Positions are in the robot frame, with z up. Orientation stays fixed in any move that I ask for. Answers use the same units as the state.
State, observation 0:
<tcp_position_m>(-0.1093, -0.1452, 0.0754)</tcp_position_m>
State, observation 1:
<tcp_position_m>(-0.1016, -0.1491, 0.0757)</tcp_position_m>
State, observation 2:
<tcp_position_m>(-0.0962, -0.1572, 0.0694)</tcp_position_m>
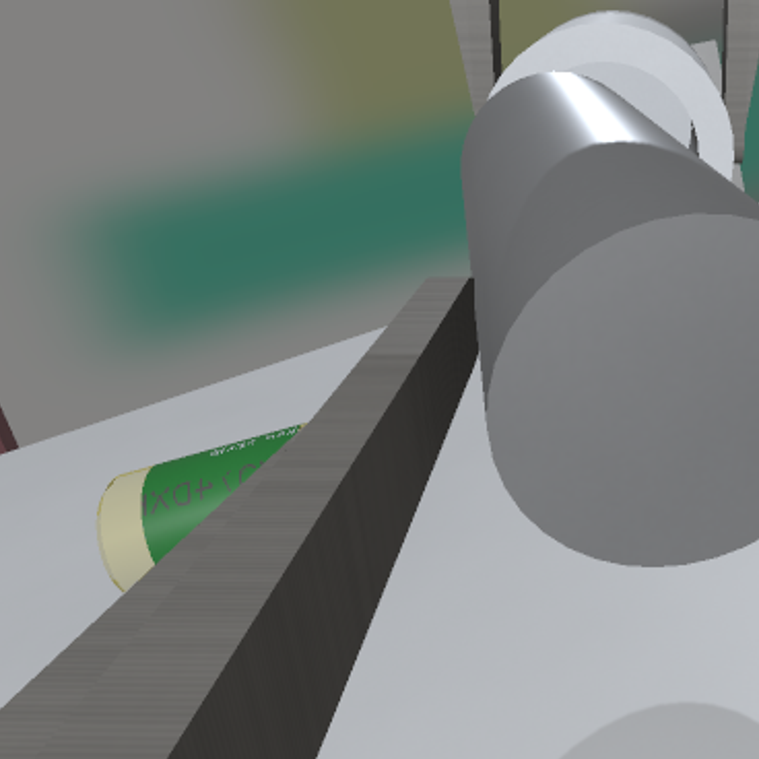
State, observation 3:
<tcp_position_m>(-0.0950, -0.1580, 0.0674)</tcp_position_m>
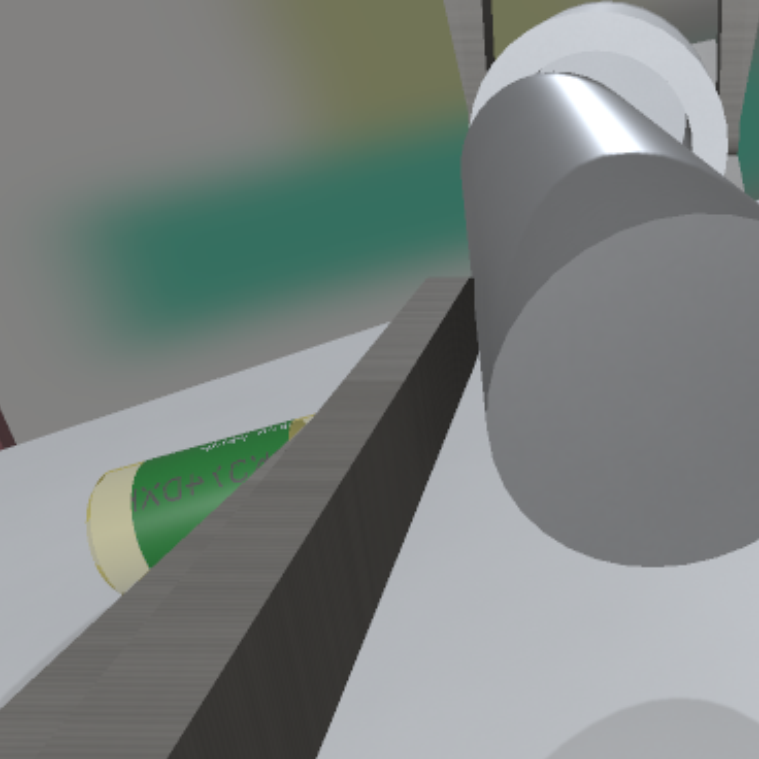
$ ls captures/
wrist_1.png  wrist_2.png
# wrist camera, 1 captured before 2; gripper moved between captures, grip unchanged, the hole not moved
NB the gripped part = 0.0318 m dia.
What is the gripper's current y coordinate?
-0.1580 m
